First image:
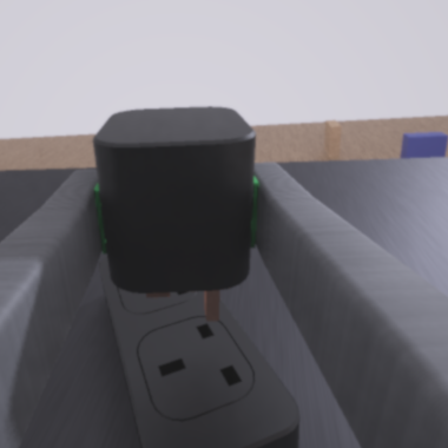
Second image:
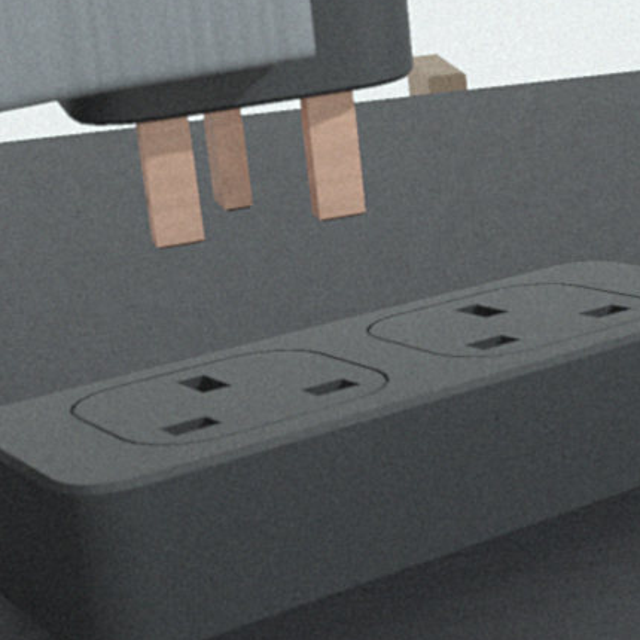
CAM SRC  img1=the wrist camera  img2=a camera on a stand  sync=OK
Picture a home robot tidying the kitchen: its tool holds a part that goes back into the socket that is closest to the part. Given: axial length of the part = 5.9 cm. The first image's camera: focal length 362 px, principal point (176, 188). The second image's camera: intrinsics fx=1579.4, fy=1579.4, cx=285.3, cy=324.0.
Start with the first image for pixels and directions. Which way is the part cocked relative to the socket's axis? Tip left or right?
left
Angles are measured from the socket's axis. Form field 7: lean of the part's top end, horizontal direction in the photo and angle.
Right, 3.5°
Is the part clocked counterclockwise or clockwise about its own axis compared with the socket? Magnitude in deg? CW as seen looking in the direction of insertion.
clockwise, 17.7°
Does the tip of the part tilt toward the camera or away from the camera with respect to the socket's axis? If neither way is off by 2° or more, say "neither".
neither
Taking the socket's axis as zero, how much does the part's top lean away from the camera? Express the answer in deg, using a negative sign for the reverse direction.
-1.3
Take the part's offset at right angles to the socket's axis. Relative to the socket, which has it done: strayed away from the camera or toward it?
away
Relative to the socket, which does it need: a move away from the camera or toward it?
toward
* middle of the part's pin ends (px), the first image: (180, 293)
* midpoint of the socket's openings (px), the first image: (192, 360)
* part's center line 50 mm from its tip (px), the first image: (175, 152)
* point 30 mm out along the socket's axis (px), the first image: (184, 289)
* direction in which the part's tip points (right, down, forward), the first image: [0.04, 0.92, 0.38]
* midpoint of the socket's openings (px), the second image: (228, 393)
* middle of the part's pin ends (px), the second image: (244, 215)
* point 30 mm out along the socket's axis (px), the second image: (202, 182)
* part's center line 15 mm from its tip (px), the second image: (231, 108)
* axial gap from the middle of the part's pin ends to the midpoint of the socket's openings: 24.3 mm
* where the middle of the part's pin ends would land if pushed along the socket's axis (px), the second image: (264, 383)
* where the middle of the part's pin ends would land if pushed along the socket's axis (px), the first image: (186, 348)
